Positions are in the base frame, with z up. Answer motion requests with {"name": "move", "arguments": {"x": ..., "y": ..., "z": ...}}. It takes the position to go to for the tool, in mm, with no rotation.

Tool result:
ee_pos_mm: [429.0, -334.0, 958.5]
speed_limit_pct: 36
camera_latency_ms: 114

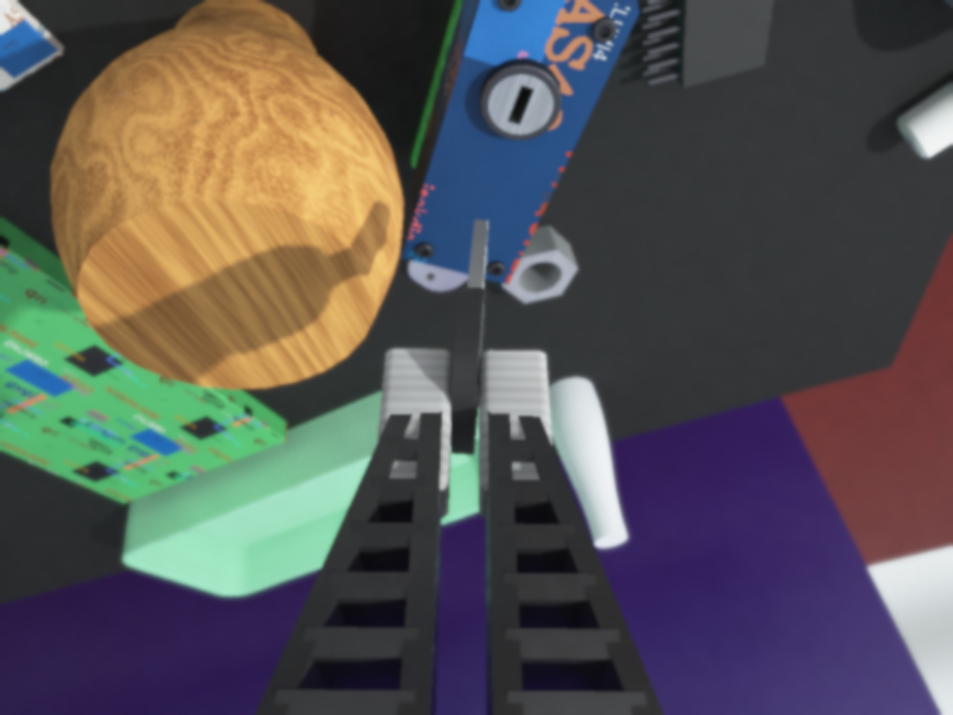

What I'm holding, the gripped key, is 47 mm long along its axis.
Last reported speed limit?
36%
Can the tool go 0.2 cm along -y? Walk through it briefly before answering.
Now at [429.0, -334.0, 958.5]
Move by [0.0, -2.0, 0.0]
x: 429.0 + 0.0 = 429.0
y: -334.0 - 2.0 = -336.0
z: 958.5 + 0.0 = 958.5
Final answer: {"name": "move", "arguments": {"x": 429.0, "y": -336.0, "z": 958.5}}
